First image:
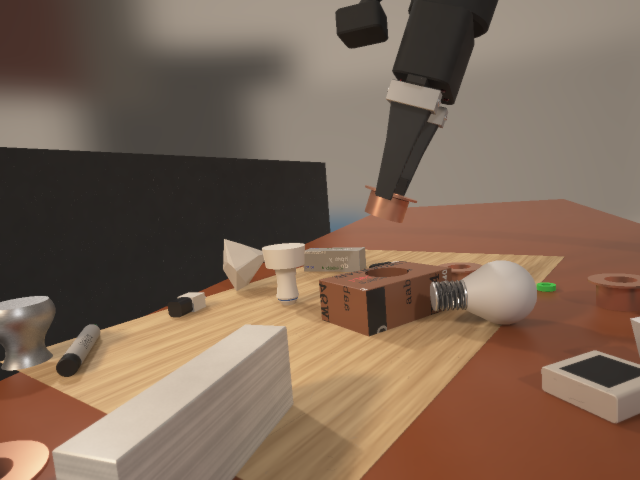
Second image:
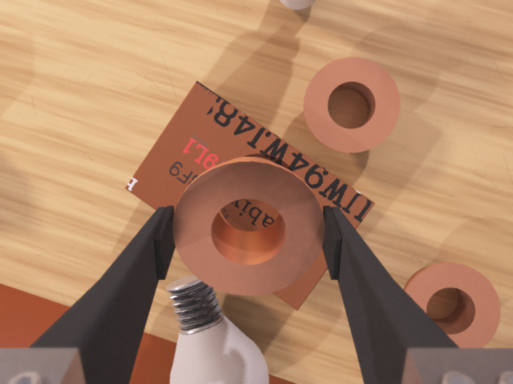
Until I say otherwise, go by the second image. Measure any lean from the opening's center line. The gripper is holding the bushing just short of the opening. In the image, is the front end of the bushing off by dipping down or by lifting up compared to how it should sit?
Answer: up
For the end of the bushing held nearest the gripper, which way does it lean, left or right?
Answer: right
